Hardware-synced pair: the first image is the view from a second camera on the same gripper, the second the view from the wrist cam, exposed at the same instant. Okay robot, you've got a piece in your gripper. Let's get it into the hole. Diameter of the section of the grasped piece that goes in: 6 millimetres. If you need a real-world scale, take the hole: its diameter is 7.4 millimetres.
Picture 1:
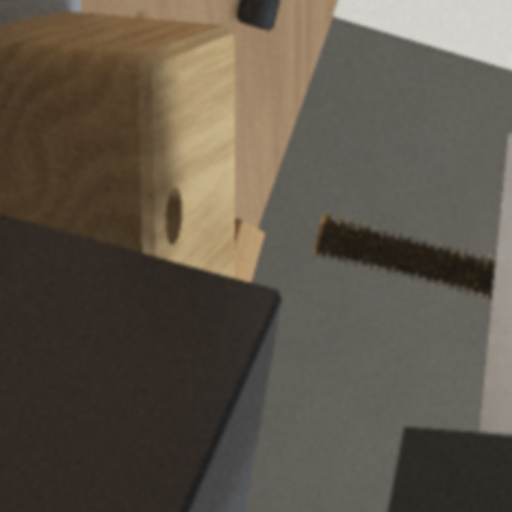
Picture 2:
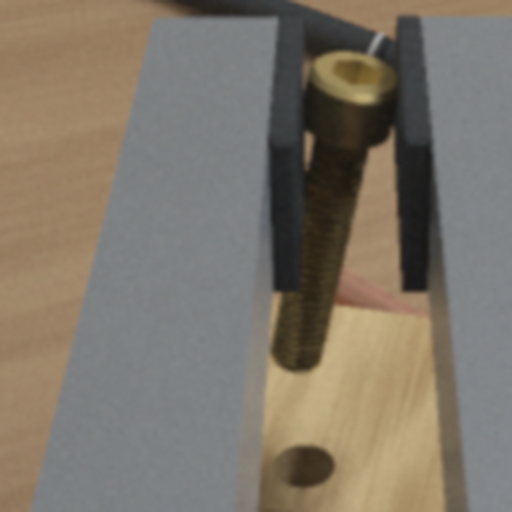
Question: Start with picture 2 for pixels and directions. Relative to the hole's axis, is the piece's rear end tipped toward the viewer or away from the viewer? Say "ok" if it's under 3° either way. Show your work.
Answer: If it were straight, the piece would be seen about 51° from end-on
It's seen about 51° from end-on
Its rear end leans 51 - 51 = 0°
So: ok
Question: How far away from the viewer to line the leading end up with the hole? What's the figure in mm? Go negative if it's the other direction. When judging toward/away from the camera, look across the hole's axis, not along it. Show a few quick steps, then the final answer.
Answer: Picture 2: leading end at [295, 357], hole at [304, 465]
Picture 1: leading end at [319, 234], hole at [174, 216]
Let g be the gap along the axis, d the offset away from picture 2's camera, and s the offset to the right in picture 2
s ≈ -0.7 mm
In picture 2 it looks 11.7 mm out along the axis: 0.73 g + 0.69 d = 11.7
In picture 1 it looks 17.2 mm out along the axis: 0.96 g + 0.24 d + 0.14 s = 17.2
Solving: g = 18.7 mm, d = -2.9 mm
So: 2.9
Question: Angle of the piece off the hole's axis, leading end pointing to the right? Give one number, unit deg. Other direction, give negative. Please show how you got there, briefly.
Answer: Leading end at [295, 357]
30 mm back along its center line: [344, 127]
If it were straight, that would be at [288, 122]
The difference has a component of 55.9 px to the right
At about 10.07 px/mm, that's 55.9 / 10.07 = 5.6 mm
Its rear end leans asin(5.6 / 30) = 11° that way, so its leading end points to the left
So: -11
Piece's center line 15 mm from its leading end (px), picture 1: [437, 264]
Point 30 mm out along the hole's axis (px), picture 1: [412, 236]
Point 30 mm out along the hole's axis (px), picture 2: [299, 258]
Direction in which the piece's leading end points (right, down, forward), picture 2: [-0.18, 0.84, 0.52]
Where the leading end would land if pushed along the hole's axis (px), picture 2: [298, 482]
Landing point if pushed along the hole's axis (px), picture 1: [167, 221]
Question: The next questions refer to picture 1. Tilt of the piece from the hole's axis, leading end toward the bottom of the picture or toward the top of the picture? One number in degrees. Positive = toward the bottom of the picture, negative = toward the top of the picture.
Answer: -10
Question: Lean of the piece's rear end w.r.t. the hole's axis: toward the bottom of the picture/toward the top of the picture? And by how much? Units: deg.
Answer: Down, 10°
